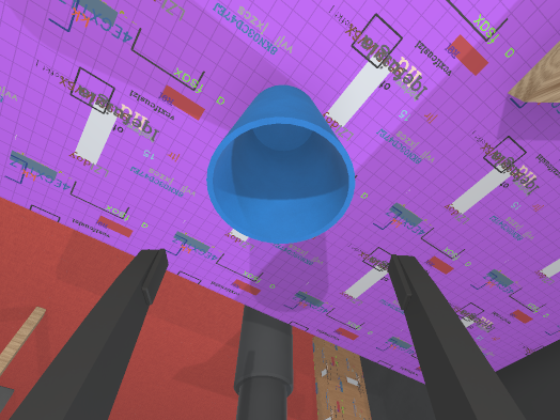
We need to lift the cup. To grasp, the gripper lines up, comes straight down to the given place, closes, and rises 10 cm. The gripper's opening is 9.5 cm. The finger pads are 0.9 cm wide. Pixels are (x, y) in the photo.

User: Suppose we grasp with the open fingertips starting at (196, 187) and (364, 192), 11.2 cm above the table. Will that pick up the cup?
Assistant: No.
